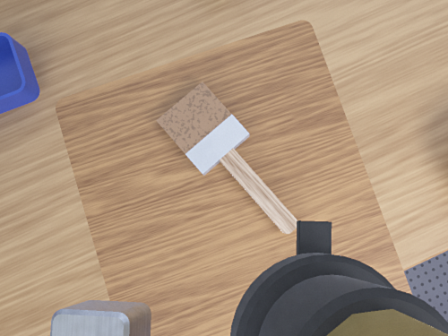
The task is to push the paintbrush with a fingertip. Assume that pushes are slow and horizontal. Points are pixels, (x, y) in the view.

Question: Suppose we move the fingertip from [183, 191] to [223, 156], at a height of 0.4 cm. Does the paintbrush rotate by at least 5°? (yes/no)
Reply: yes
